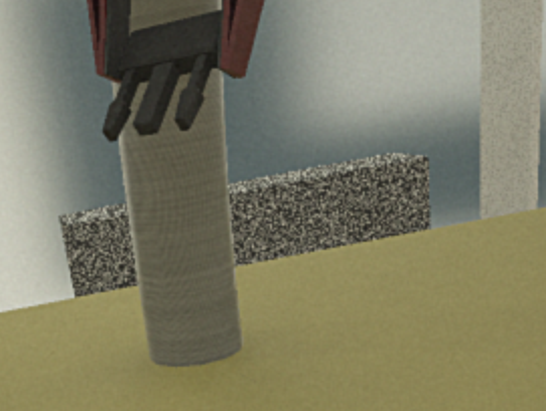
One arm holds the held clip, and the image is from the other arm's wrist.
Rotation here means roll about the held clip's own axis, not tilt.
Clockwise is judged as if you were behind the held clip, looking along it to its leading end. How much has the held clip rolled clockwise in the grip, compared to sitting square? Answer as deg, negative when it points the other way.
9.3

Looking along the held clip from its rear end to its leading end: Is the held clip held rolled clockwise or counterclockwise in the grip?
clockwise

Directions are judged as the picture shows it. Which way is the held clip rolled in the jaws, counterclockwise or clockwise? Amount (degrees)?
counterclockwise, 9.3 degrees

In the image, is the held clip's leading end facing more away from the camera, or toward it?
toward

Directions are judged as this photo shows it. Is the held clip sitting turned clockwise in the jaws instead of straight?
no
